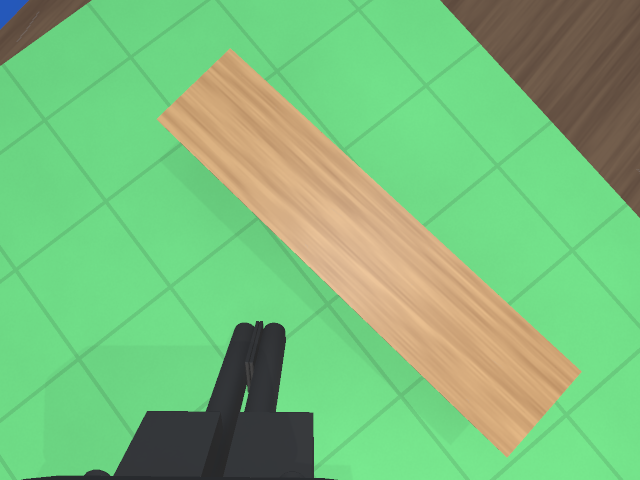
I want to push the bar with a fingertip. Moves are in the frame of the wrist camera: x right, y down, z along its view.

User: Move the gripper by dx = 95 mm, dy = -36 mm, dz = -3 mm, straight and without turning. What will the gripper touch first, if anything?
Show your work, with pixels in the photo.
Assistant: Path of the gripper's tip: (260, 334) to (535, 232)
Height above the table: 7 mm to 14 mm
After 24 mm, a finger hits the bar at (346, 302).
Answer: The bar

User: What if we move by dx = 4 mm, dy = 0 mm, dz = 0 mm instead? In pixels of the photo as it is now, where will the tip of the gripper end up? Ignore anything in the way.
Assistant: (272, 334)
